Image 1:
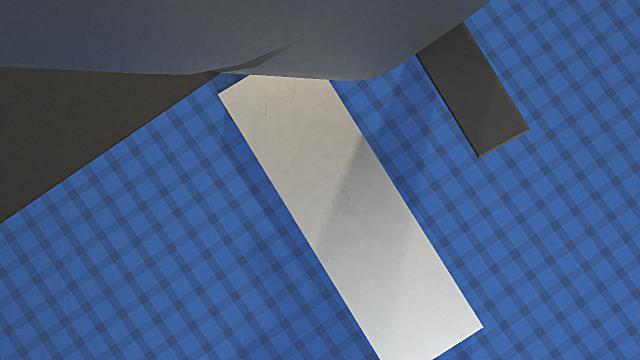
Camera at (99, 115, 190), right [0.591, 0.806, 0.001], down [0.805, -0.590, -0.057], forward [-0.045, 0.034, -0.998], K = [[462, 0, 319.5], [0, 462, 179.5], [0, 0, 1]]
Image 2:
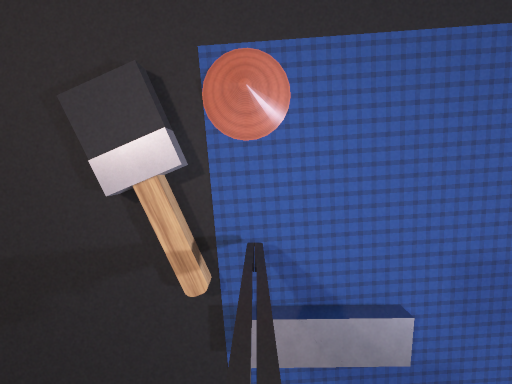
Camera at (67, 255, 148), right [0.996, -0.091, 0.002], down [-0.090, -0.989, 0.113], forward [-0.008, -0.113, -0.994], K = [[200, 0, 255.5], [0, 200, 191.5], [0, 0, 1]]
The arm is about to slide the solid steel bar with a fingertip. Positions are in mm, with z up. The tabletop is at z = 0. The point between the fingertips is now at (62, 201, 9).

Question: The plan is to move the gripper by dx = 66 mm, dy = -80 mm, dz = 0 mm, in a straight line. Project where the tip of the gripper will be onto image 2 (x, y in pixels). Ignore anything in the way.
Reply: (350, 337)

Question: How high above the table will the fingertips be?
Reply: 9 mm

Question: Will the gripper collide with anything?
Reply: Yes
